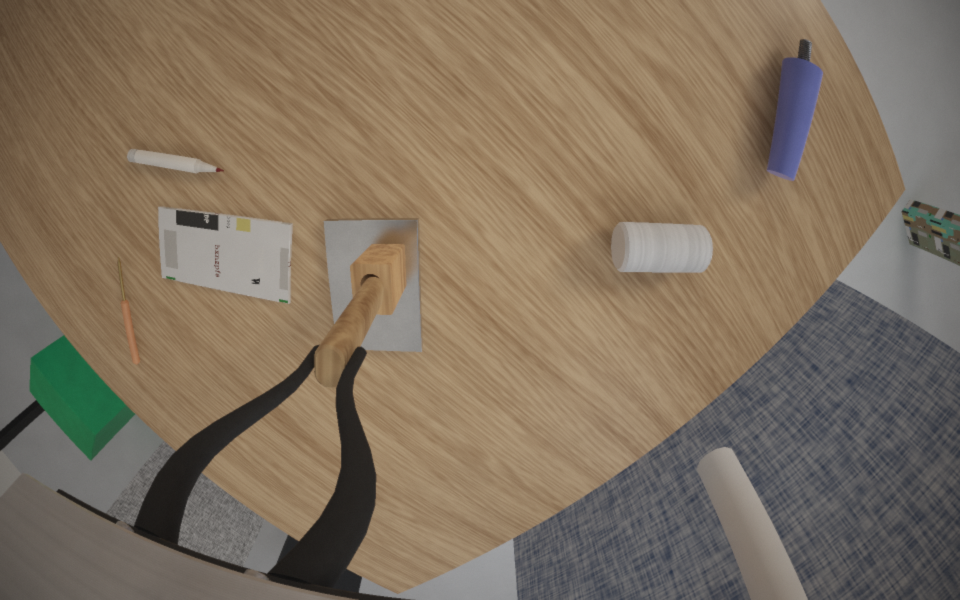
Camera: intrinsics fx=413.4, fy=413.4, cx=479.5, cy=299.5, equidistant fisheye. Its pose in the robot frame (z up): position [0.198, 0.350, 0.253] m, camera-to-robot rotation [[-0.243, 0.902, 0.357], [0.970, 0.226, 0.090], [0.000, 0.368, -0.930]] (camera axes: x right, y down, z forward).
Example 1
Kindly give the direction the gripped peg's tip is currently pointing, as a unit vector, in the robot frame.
[0.04, -0.03, -1.00]
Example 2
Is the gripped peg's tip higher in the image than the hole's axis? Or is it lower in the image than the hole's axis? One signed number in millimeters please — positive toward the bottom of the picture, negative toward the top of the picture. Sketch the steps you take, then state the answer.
Tip at (373, 292), hole at (371, 289)
Gap along the axis ≈ 2.7 mm
Pushed straight in, it lands at (374, 290)
Its miss has a component of 0.6 px toward the bottom of the picture
Scale that way ≈ 1.78 px/mm
Offset = 0.6 / 1.78 = 0.3 mm
So: 0.3
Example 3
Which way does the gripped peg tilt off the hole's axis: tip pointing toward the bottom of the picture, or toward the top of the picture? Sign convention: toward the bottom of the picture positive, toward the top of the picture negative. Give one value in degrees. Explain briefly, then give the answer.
Tip at (373, 292)
50 mm back along its center line: (350, 331)
If it were straight, that would be at (346, 334)
The difference has a component of 3.4 px toward the top of the picture
At about 2.19 px/mm, that's 3.4 / 2.19 = 1.6 mm
Its rear end leans asin(1.6 / 50) = 2° that way, so its tip points toward the bottom of the picture
So: 2
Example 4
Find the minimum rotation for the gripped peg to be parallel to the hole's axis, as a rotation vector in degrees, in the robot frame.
[2, 2, 0]
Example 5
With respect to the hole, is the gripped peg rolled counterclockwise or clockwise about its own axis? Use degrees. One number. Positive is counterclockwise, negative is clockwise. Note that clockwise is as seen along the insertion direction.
-10
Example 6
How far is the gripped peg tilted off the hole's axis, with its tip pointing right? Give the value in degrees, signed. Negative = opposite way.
-2
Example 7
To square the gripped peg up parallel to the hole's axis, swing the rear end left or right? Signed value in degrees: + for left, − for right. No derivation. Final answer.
2
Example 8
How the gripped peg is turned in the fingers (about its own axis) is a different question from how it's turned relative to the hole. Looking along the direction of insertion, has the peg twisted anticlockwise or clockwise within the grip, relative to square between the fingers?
clockwise
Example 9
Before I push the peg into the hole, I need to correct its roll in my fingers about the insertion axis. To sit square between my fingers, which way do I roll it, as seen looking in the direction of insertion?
Counterclockwise
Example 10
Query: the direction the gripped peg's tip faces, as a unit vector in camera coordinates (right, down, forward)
[-0.04, -0.34, 0.94]
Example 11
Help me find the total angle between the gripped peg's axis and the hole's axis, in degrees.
3°
